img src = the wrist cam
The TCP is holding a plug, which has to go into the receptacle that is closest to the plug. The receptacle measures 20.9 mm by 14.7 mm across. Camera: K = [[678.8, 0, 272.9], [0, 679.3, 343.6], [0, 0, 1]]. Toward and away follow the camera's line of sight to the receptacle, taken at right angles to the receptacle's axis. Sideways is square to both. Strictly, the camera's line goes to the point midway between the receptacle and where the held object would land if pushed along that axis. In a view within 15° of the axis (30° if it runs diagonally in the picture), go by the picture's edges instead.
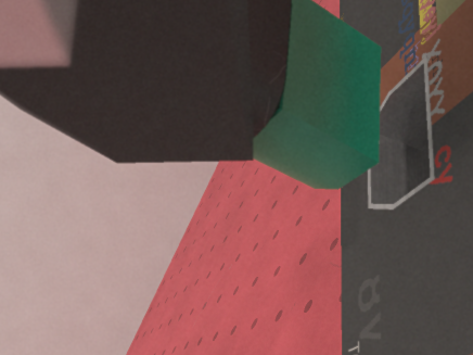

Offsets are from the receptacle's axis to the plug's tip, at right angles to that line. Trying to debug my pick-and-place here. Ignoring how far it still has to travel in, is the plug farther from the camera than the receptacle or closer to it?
Closer

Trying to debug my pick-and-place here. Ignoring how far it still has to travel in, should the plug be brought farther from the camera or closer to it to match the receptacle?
Farther

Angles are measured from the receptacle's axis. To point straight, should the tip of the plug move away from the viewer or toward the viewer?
toward

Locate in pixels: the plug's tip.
(347, 128)

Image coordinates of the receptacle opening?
(397, 143)

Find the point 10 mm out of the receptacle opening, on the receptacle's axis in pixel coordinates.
(345, 123)

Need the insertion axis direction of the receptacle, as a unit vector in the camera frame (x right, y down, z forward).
[0.88, 0.18, 0.43]

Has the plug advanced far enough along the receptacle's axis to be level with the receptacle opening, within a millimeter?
No

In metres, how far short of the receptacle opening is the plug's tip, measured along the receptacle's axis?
0.0105 m

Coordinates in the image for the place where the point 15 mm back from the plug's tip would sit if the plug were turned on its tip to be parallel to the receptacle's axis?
(259, 95)

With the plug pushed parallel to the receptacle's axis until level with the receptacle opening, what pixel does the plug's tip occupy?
(403, 149)
